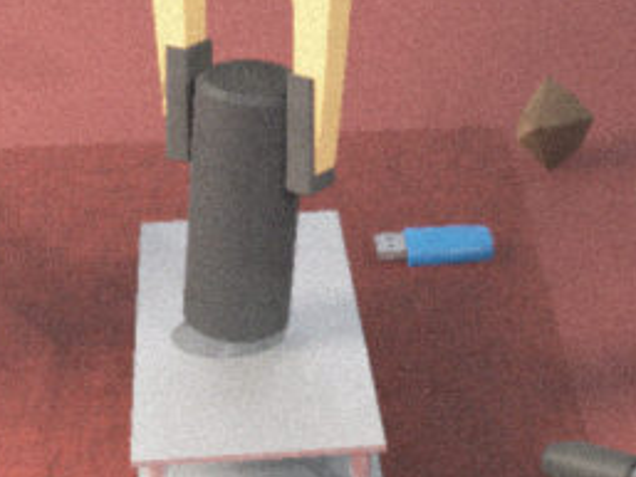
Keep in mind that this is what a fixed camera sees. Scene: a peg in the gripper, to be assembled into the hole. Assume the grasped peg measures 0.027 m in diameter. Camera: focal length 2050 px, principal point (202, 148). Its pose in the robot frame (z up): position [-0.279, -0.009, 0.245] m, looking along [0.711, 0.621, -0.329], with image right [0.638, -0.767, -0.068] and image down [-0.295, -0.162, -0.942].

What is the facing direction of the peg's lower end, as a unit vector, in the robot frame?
[-0.02, 0.14, -0.99]
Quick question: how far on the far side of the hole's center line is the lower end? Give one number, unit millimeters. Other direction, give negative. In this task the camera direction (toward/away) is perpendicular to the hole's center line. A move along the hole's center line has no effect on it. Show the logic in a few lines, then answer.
Lower end at (235, 321), hole at (228, 333)
Gap along the axis ≈ 3.6 mm
Pushed straight in, it lands at (236, 334)
Its miss has a component of 0.9 px closer to the camera
Scale that way ≈ 1.65 px/mm
Offset = 0.9 / 1.65 = 0.5 mm
So: -0.5
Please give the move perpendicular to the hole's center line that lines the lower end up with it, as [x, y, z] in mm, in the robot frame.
[-0.9, 1.9, 0.0]
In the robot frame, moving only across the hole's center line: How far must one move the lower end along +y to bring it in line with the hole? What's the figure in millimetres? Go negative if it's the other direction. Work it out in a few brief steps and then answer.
Move right ≈ -2.0 mm, along [0.65, -0.76, 0.00]
Move farther from the camera ≈ 0.5 mm, along [0.76, 0.65, 0.00]
y: -2.0 × -0.76 + 0.5 × 0.65 = 1.8 mm
So: 1.8
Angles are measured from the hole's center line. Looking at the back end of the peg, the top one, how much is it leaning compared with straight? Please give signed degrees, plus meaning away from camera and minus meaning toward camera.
-5°
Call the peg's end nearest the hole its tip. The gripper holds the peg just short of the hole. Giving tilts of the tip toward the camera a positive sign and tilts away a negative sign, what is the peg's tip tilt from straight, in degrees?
-5°
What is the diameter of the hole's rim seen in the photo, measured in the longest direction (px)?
115
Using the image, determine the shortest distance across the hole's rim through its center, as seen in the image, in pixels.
48
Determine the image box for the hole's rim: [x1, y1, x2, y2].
[171, 310, 286, 358]
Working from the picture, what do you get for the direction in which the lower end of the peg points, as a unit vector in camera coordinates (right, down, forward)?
[-0.06, 0.91, 0.40]
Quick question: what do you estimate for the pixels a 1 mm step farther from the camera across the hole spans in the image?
1.7
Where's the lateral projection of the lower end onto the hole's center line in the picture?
(227, 320)
